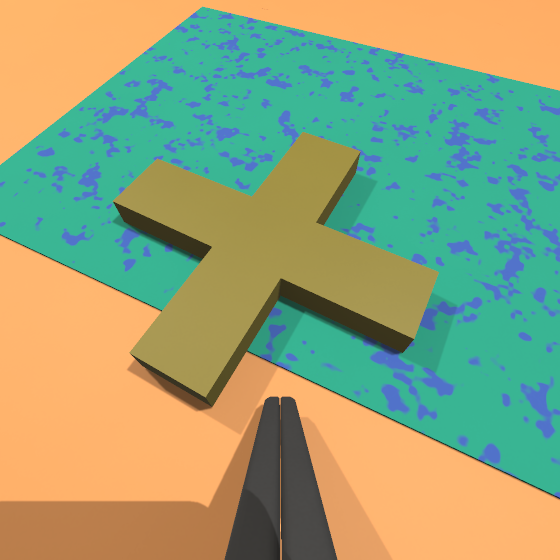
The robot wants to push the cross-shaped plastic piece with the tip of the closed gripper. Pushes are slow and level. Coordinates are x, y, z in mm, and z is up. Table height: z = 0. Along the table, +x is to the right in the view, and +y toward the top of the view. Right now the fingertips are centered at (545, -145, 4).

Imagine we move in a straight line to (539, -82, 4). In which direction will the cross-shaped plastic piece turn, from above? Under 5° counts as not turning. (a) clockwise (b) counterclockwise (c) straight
c

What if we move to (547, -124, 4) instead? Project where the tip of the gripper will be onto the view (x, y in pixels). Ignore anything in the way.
(286, 336)

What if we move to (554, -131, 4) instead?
(310, 355)
